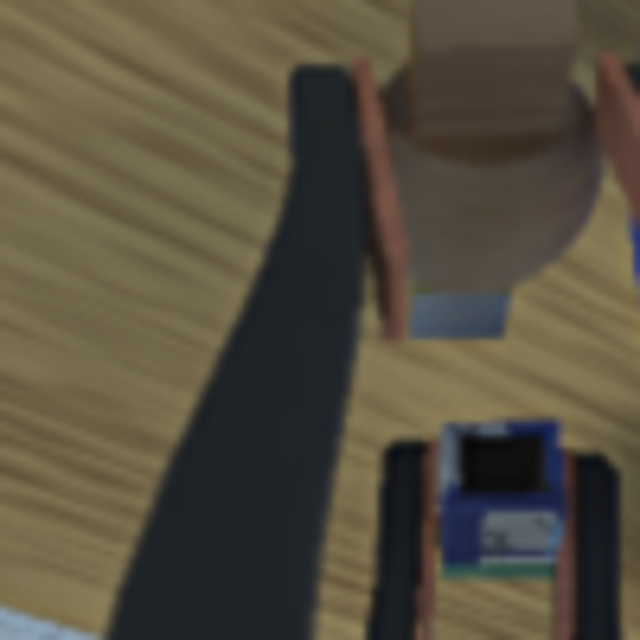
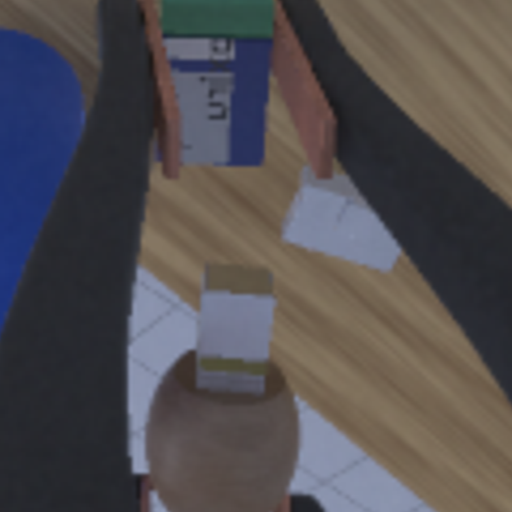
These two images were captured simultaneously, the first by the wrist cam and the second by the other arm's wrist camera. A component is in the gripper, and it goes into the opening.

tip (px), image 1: [453, 310]
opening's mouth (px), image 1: [502, 463]
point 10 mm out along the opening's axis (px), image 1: [506, 429]
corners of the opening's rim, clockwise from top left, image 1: [456, 434], [544, 433], [549, 494], [460, 495]
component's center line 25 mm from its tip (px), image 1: [469, 197]
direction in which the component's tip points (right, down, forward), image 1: [0.06, 0.53, 0.85]
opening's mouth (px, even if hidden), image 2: [207, 143]
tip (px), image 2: [239, 279]
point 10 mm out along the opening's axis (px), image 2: [204, 206]
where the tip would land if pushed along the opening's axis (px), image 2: [250, 119]
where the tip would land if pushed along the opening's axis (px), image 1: [447, 413]
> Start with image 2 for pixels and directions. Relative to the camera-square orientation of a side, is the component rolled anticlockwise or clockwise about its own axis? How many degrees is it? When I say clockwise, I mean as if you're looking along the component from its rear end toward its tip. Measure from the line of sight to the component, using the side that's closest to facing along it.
clockwise, 6°
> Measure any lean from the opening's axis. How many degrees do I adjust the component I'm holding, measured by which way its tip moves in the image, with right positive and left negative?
-2°
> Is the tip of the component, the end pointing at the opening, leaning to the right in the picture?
Yes
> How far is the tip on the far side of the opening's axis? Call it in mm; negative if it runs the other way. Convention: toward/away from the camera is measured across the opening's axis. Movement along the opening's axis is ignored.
6.8
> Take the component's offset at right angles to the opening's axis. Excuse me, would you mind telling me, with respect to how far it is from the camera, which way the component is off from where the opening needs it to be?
Too far from the camera
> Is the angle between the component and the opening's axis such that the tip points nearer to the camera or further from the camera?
further
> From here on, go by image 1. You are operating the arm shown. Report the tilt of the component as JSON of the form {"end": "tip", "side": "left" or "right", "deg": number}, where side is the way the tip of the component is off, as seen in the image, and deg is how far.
{"end": "tip", "side": "left", "deg": 2}
